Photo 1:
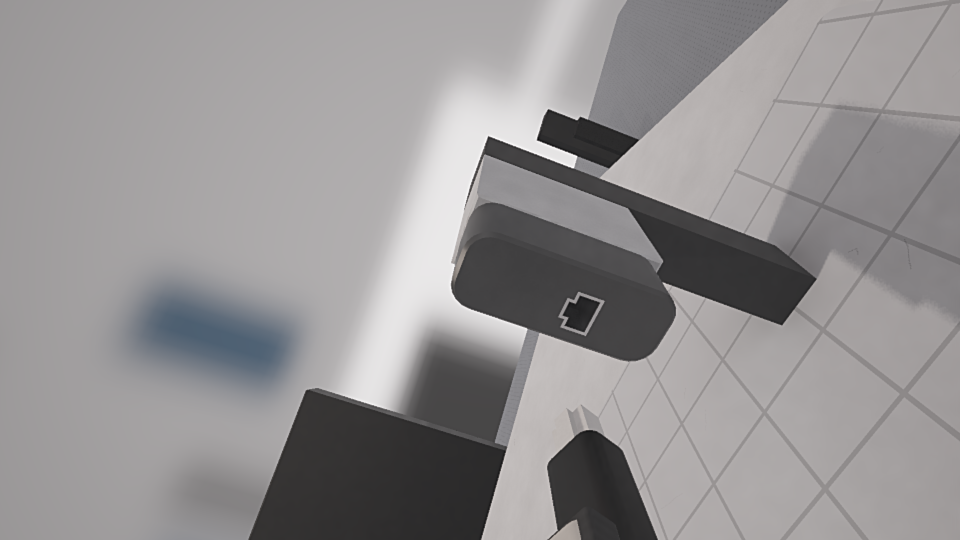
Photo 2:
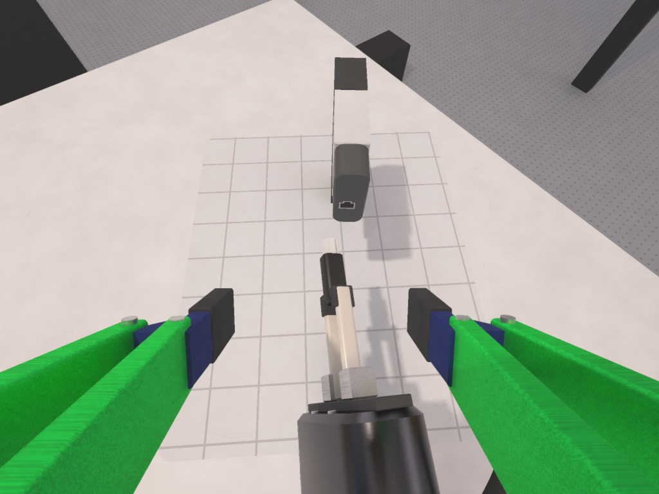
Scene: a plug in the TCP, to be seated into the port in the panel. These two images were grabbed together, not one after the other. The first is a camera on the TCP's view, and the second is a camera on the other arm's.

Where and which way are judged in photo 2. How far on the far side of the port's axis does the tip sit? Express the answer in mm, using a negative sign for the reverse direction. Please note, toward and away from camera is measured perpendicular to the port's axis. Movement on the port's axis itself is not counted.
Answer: -0.7

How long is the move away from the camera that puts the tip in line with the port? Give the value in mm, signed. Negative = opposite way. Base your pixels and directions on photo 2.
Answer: 0.7

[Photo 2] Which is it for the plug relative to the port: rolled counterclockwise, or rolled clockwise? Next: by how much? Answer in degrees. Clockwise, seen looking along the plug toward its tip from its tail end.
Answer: 19° clockwise

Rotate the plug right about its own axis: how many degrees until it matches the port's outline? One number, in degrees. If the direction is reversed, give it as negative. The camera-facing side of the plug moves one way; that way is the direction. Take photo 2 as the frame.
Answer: -19

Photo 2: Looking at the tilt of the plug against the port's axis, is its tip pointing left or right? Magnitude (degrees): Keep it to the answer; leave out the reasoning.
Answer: 7° left

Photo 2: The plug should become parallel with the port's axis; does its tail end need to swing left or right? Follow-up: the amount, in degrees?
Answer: 7° left
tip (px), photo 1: (574, 424)
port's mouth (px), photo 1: (582, 314)
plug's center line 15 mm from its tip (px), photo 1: (585, 461)
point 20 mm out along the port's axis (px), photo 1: (591, 348)
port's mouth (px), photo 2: (347, 205)
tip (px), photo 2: (329, 240)
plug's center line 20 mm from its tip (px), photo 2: (331, 262)
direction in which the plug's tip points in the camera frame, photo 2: [-0.11, -0.89, 0.43]
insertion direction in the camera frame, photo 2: [0.01, -0.90, 0.44]
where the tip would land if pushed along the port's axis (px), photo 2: (329, 205)
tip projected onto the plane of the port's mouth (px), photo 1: (562, 350)

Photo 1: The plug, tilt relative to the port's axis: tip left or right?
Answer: left

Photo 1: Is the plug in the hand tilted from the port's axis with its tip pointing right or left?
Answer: left
